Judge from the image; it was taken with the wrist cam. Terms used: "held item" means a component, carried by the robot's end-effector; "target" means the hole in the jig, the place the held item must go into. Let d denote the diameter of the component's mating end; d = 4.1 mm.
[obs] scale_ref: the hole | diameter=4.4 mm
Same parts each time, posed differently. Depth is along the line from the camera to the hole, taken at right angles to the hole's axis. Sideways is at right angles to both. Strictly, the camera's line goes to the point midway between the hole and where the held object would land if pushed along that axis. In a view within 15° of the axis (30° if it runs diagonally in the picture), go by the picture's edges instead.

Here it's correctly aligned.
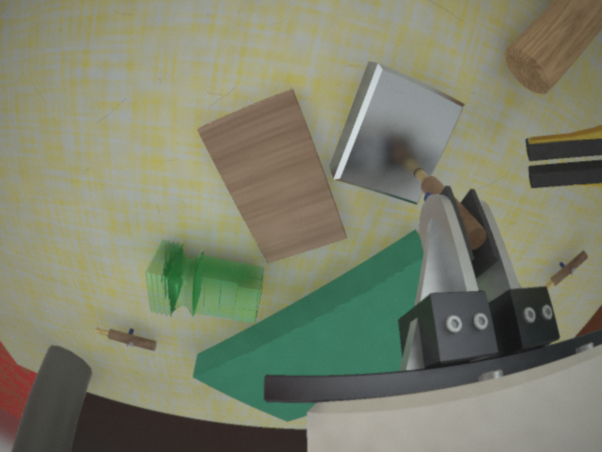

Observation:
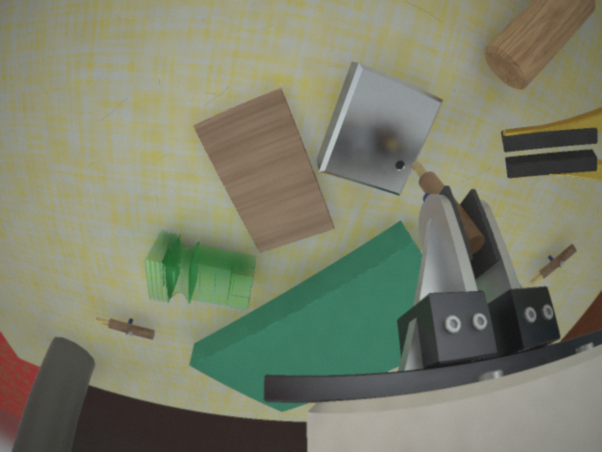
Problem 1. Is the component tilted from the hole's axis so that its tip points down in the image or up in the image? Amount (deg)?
Up, 7.3°
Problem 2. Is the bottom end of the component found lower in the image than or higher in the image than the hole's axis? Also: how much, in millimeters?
Higher, 4.5 mm
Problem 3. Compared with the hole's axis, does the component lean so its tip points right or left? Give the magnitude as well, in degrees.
Left, 3.3°

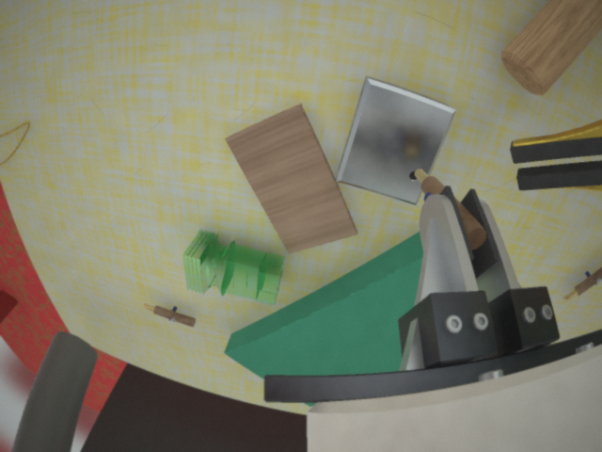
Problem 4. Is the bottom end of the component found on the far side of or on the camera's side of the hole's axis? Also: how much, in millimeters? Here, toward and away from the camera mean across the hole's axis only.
Camera's side, 4.9 mm
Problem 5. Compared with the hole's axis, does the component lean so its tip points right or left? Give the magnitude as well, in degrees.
Left, 9.9°
